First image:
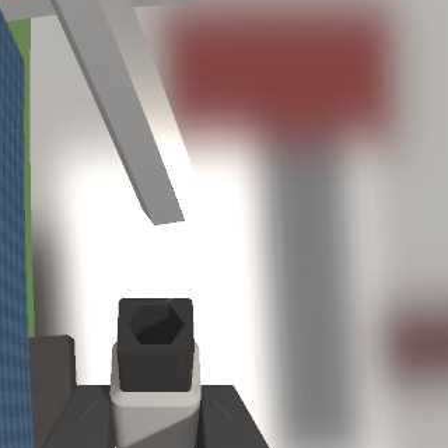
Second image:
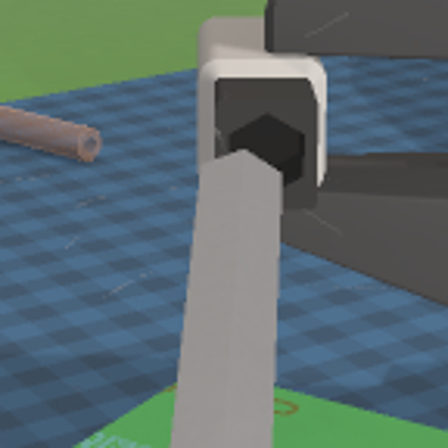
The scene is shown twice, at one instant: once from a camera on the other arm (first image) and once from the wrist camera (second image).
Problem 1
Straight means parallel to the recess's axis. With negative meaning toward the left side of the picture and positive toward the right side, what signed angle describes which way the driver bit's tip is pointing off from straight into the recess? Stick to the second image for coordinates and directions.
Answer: +3°
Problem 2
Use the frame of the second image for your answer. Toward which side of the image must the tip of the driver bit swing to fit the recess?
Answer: Left
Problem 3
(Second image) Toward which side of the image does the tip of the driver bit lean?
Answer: Right
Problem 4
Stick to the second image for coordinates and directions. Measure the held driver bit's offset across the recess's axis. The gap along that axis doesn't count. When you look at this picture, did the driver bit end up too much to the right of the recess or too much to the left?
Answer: left
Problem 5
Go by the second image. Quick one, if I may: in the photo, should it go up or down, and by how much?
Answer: Down, 2.1 mm
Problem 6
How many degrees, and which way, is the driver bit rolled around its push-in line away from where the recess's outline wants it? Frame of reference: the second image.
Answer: 6° clockwise.
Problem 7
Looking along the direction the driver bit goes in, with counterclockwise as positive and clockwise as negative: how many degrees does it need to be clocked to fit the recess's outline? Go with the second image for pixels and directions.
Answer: 6°
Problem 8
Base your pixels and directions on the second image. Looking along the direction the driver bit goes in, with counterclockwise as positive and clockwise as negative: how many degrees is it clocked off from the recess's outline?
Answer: -6°
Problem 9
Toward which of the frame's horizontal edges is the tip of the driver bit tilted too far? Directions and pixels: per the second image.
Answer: Toward the top edge
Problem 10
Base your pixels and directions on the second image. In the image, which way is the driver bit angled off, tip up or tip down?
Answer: Tip up
